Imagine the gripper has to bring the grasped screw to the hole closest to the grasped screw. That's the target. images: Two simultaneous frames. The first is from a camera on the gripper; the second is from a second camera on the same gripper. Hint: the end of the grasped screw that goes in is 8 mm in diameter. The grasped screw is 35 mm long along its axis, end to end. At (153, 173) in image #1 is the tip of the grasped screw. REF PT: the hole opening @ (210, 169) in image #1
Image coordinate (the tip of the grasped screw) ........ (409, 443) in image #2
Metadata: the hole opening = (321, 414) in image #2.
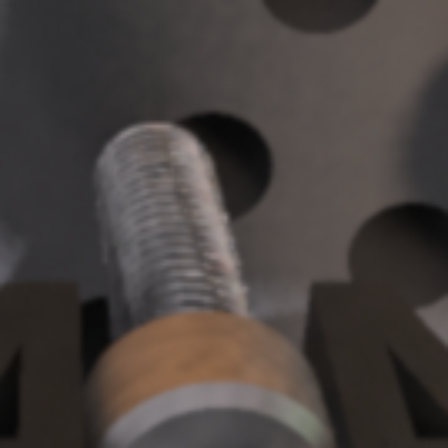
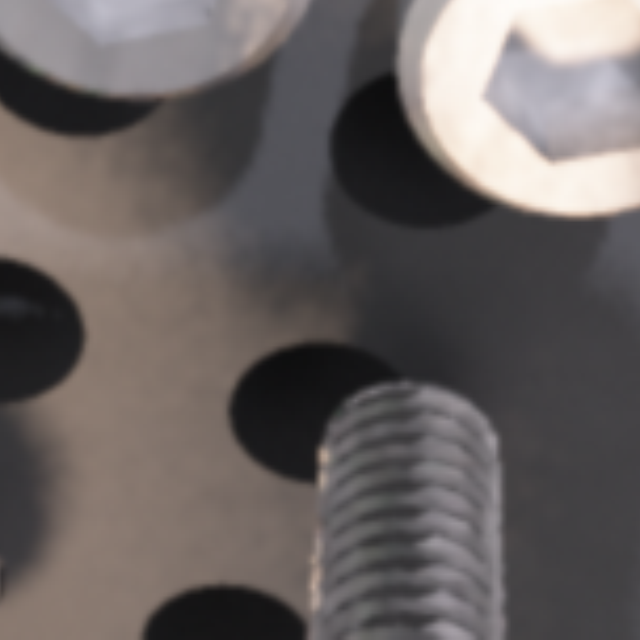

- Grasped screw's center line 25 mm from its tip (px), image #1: (193, 385)
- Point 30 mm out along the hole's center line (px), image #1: (265, 429)
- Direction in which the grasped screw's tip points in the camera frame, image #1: [-0.02, -0.37, 0.93]
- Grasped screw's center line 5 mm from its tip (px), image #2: (408, 535)
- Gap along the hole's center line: 2 mm
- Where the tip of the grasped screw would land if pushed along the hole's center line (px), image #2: (409, 414)
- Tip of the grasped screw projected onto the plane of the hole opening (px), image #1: (152, 162)

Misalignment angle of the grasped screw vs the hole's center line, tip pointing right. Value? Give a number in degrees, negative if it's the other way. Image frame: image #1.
-1

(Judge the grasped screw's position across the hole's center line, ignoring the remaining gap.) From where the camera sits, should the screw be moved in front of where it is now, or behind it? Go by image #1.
behind

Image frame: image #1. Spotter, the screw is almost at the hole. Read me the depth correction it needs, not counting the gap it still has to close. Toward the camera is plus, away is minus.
-1 mm

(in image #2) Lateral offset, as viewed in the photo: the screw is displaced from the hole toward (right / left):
Right

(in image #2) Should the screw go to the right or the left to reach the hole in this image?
The left
